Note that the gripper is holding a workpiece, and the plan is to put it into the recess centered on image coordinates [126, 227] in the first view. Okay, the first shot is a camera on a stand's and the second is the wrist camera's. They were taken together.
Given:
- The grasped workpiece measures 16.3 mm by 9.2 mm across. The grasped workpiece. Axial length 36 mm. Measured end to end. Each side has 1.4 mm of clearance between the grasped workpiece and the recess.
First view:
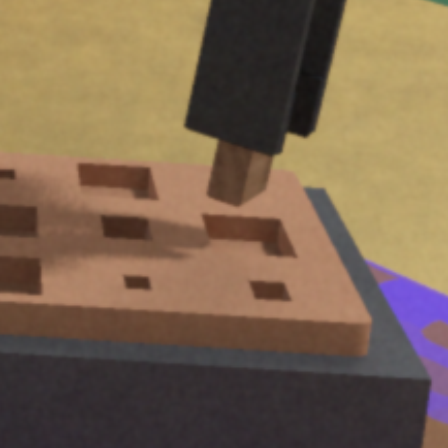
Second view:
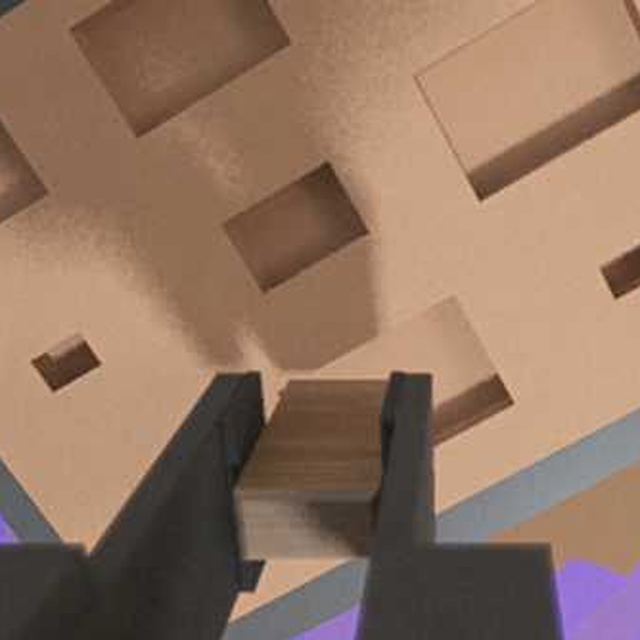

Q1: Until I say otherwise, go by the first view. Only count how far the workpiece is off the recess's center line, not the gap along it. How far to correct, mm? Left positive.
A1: 26 mm
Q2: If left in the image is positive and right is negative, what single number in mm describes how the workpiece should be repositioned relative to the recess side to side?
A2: +26 mm
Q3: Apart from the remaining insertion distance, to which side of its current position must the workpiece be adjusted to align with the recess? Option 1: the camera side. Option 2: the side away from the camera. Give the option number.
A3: 2
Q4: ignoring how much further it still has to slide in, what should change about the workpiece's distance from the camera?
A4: make it farther
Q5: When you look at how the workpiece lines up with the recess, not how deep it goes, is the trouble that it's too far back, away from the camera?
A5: No
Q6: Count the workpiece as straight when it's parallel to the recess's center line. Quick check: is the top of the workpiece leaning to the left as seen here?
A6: No.
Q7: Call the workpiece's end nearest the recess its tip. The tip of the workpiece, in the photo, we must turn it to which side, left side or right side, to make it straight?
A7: right
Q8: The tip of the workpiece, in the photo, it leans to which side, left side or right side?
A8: left
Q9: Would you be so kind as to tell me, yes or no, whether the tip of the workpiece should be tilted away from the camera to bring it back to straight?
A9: No
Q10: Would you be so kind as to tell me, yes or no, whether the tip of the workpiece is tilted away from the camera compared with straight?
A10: Yes
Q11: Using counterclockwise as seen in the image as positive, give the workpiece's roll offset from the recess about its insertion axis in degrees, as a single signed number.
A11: -29
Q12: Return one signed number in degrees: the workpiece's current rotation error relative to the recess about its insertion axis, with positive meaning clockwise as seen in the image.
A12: 29
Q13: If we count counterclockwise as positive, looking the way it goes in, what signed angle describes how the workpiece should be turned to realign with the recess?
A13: 29°
